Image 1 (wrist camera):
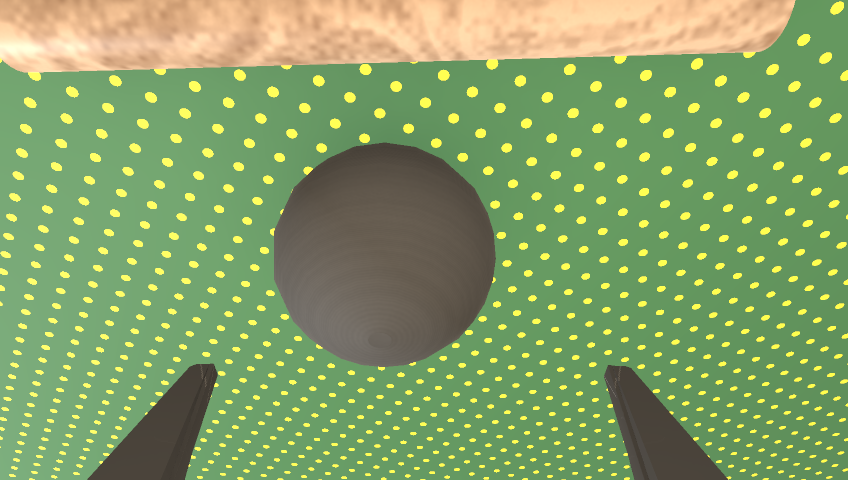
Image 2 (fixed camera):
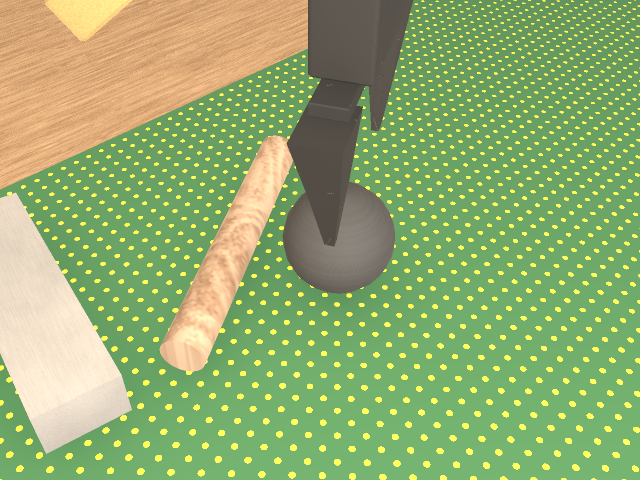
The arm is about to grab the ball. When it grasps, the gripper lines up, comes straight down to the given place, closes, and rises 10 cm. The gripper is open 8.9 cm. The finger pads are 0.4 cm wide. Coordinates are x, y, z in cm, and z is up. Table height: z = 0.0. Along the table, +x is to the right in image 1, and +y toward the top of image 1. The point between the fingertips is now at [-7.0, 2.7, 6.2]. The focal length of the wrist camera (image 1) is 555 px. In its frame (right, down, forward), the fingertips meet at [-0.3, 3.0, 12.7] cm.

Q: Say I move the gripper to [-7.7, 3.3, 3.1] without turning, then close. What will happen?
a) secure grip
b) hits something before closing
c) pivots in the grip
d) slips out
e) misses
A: a

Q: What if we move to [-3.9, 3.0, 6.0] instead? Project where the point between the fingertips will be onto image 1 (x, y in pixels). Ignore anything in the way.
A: [545, 352]

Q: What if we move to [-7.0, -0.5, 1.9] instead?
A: [414, 318]
